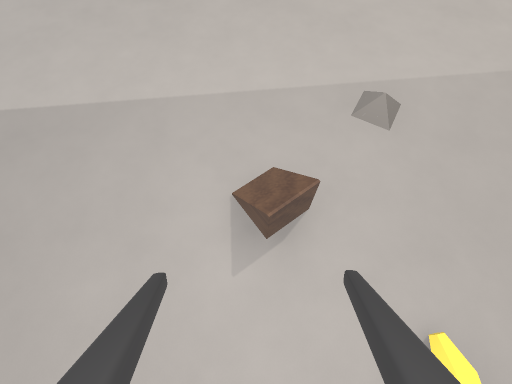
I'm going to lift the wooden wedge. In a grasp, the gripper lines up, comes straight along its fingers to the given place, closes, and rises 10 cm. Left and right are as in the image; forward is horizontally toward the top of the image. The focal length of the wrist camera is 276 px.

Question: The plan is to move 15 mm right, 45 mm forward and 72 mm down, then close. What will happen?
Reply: It slips out as the fingers close.
